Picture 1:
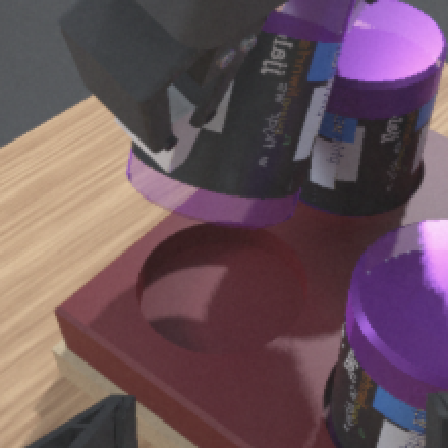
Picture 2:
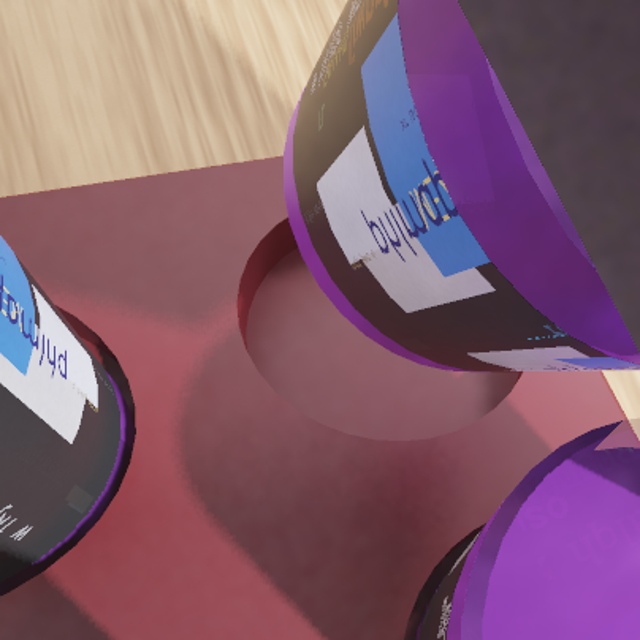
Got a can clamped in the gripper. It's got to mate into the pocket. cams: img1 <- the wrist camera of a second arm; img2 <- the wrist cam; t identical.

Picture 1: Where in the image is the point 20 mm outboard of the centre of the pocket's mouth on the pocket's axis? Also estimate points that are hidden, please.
[220, 248]

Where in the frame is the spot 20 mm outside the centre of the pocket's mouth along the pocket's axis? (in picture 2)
[401, 258]

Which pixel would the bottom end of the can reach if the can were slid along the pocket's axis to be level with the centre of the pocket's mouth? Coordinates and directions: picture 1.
[214, 265]

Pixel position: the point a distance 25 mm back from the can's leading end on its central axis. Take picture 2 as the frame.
[523, 173]

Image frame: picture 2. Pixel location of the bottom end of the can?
[459, 209]

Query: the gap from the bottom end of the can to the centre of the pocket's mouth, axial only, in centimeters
3.9 cm

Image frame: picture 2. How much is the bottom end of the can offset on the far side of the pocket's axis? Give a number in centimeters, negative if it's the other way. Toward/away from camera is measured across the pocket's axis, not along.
0.0

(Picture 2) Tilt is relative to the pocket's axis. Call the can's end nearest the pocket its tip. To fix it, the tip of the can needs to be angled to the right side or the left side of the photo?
It needs to be angled to the right side.

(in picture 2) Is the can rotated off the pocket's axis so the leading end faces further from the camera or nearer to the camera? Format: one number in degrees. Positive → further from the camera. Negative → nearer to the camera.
23

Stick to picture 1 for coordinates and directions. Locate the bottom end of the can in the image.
[210, 193]

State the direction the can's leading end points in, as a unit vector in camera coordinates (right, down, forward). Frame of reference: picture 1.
[-0.24, 0.87, 0.44]

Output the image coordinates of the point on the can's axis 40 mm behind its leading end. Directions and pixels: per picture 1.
[237, 79]

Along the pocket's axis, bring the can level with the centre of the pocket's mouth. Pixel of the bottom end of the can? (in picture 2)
[436, 317]

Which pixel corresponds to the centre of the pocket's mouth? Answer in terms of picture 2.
[395, 309]

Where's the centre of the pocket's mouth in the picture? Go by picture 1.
[222, 283]

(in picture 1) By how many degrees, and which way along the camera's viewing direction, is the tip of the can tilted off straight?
24° toward the camera

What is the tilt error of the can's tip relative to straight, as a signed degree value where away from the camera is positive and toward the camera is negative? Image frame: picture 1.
-24°
